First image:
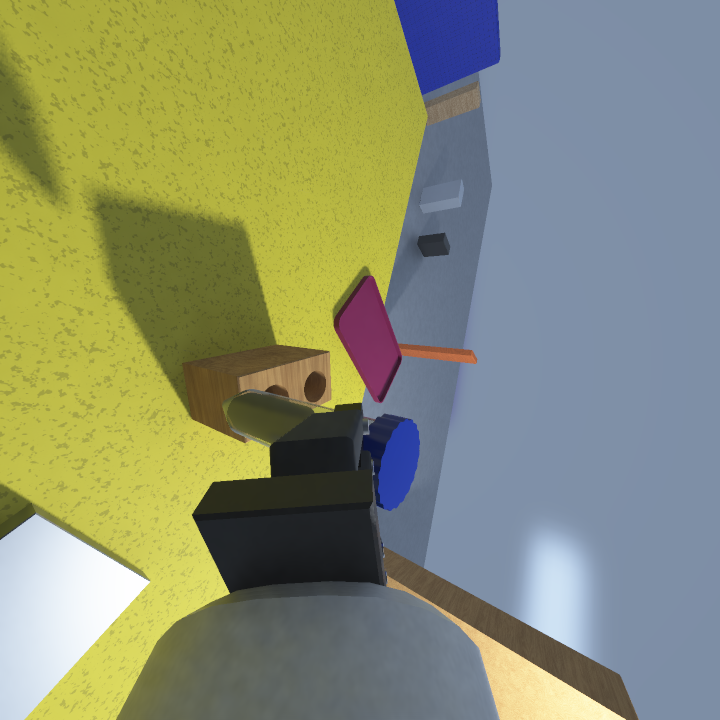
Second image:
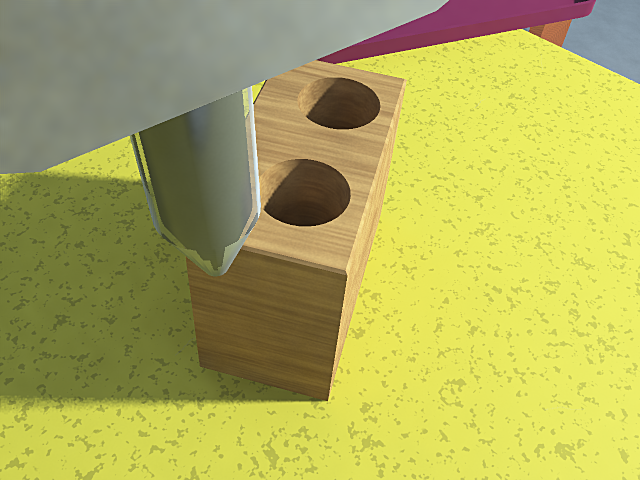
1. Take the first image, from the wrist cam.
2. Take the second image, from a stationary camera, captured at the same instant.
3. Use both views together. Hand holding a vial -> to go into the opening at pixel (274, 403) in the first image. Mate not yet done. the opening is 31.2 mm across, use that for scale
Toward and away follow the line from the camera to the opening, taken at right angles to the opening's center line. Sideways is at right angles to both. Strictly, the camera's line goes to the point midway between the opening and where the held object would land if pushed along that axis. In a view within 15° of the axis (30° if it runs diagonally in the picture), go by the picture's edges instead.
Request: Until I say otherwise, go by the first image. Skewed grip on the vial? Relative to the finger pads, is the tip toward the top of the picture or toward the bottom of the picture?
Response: down
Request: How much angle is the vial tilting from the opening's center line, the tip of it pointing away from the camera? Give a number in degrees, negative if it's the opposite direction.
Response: +3.4
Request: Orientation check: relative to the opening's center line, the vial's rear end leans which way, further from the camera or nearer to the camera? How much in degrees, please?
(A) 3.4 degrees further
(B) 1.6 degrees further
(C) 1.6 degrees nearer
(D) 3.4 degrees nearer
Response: D
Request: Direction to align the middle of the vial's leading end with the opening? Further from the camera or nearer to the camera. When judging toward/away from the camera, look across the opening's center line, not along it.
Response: further
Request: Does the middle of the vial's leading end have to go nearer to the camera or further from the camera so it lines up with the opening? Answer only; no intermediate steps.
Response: further
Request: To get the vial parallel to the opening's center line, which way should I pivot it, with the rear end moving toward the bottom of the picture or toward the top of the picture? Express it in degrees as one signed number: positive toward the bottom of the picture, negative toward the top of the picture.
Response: +0.4
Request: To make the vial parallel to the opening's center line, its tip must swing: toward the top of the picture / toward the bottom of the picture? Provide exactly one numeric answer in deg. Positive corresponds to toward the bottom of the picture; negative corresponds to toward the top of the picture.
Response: -0.4
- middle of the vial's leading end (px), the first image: (227, 404)
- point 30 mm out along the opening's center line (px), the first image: (301, 411)
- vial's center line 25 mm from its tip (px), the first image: (248, 411)
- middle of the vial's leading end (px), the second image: (216, 266)
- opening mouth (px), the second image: (303, 191)
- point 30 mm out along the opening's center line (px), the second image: (308, 119)
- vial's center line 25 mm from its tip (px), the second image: (206, 208)
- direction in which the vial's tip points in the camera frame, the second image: [-0.02, 0.63, 0.78]
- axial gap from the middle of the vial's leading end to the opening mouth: 0.004 m
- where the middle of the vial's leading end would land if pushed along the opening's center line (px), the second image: (217, 274)
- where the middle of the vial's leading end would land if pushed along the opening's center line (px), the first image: (224, 403)
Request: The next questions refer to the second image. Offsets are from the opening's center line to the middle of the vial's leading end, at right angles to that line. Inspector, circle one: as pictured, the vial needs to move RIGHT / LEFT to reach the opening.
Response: Right
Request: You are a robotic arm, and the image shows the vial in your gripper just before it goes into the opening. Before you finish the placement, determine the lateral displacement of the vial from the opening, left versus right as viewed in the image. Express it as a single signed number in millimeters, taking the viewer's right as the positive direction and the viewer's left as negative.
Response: -27 mm
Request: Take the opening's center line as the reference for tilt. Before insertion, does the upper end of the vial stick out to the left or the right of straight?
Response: left
